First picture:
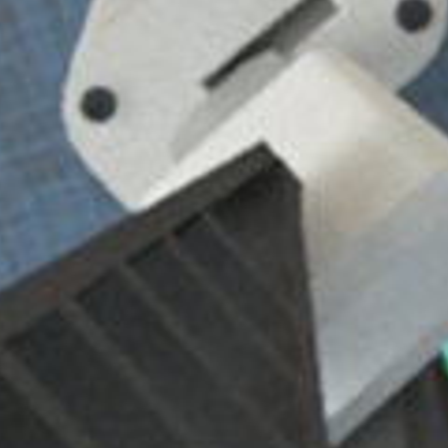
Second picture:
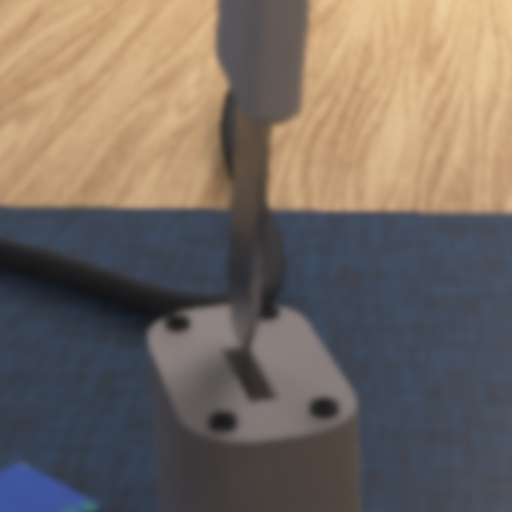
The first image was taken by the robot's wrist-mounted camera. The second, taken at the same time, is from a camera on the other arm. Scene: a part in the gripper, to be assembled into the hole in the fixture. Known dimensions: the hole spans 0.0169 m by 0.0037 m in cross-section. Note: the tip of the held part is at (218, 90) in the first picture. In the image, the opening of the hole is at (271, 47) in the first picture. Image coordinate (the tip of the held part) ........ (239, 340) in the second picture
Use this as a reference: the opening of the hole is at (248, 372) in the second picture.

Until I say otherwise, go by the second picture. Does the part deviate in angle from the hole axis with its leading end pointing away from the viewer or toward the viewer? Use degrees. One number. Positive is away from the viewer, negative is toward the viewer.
10
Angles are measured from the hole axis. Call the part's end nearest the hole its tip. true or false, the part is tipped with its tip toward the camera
false
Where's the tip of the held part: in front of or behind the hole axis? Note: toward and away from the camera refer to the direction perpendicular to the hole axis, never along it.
Behind
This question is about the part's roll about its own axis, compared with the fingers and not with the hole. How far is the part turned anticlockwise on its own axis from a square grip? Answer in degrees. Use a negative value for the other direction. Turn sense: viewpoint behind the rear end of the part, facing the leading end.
0
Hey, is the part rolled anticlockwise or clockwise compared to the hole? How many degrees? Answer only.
0°
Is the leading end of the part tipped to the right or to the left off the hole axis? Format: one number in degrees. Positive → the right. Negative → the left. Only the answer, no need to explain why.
-5
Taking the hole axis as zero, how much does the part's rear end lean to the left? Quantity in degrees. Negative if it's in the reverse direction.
-5
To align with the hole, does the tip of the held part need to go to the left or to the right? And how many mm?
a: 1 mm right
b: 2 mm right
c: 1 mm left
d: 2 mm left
a
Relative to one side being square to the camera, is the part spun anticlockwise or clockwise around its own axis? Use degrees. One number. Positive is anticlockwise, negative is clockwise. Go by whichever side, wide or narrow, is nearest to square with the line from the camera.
15
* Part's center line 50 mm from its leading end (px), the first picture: (265, 168)
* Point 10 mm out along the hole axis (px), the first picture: (271, 73)
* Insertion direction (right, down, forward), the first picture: [-0.01, -0.20, 0.98]
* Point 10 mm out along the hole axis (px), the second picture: (245, 310)
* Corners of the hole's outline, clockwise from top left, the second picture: (223, 349), (247, 346), (275, 397), (249, 401)
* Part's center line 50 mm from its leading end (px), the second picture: (259, 41)
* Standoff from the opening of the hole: 2 mm
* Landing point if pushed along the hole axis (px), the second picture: (240, 351)
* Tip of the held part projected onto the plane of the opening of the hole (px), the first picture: (218, 85)
